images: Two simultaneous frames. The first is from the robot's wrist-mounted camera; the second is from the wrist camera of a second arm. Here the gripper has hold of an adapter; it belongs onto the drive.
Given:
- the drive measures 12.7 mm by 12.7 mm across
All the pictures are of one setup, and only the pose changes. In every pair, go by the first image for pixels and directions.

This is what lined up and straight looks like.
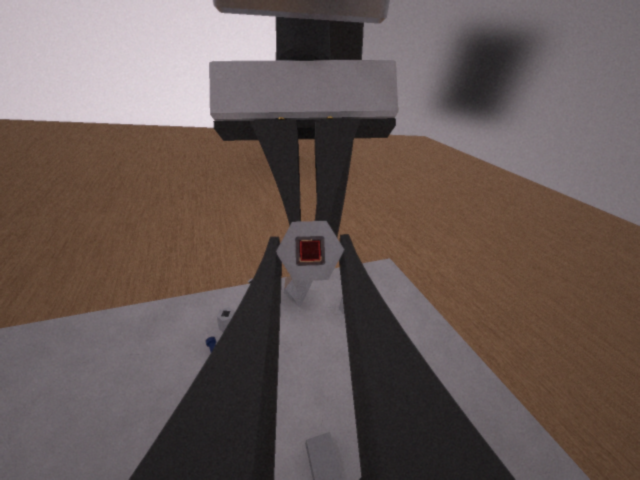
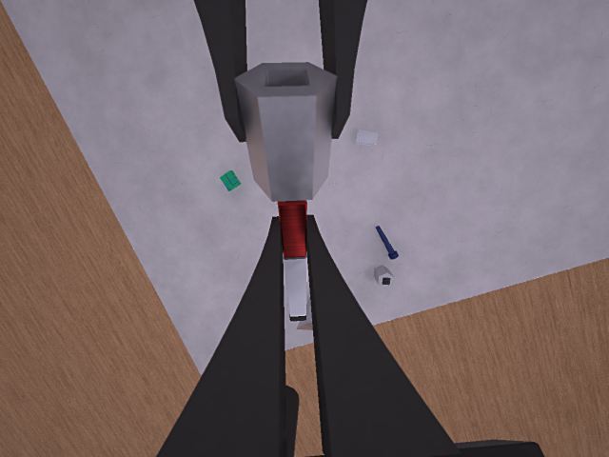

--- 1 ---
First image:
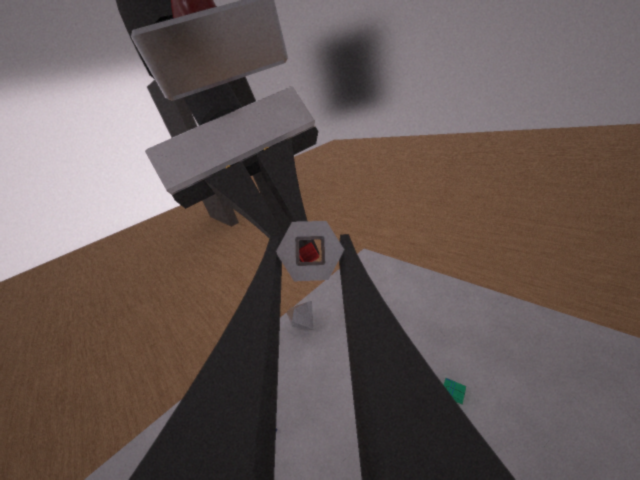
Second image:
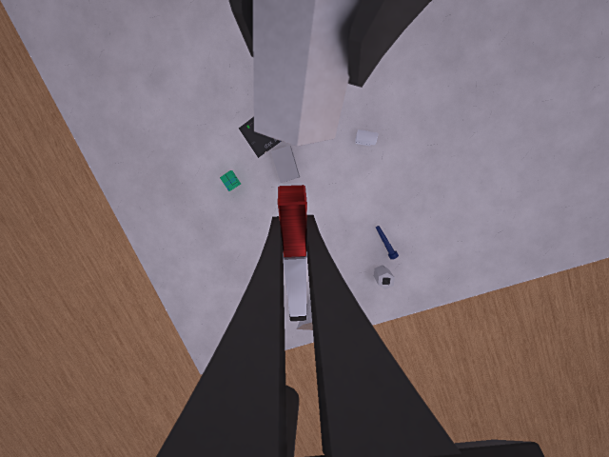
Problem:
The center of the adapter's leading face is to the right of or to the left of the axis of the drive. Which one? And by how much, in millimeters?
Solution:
left, 0.8 mm
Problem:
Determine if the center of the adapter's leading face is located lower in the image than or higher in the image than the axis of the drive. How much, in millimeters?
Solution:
lower, 2.2 mm
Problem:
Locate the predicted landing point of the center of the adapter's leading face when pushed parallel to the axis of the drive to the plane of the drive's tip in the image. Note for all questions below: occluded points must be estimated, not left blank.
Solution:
(306, 256)

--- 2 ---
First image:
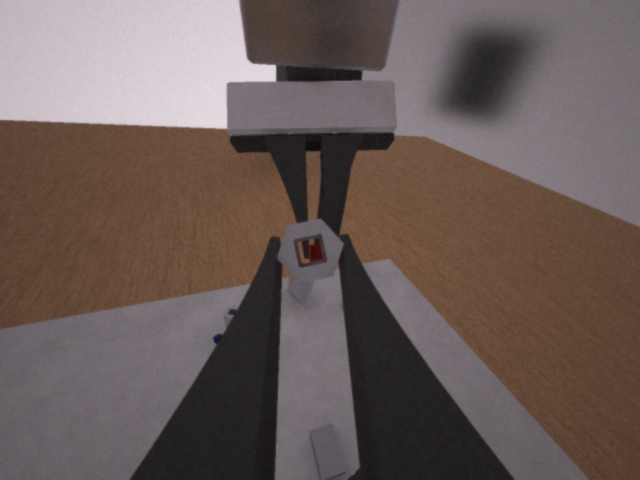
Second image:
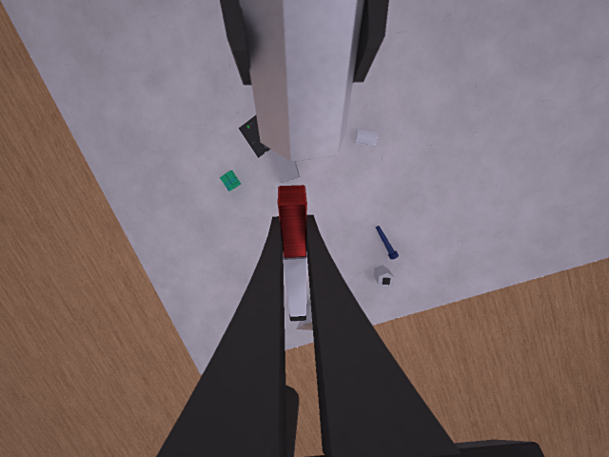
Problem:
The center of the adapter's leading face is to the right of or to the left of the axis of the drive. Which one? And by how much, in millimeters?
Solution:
left, 5.4 mm
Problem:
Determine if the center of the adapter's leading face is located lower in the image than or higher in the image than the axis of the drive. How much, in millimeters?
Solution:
higher, 1.7 mm
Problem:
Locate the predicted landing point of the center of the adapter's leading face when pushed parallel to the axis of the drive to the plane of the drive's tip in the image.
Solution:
(310, 250)

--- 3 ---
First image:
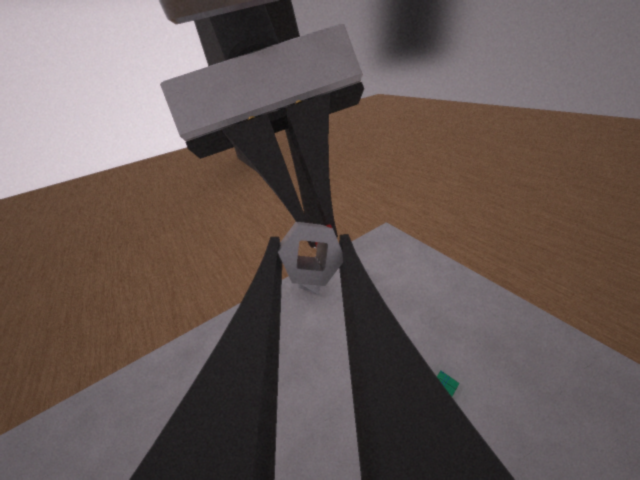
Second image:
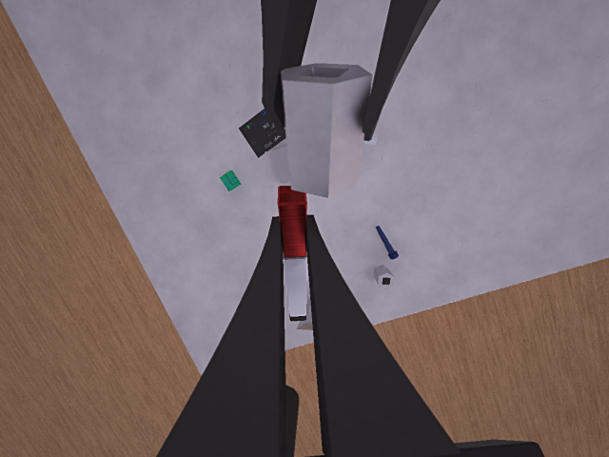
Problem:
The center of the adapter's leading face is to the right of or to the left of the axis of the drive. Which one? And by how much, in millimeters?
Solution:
left, 11.6 mm
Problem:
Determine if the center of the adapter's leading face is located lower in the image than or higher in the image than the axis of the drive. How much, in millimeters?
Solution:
lower, 5.2 mm
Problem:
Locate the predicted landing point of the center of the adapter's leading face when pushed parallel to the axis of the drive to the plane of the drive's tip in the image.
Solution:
(306, 245)
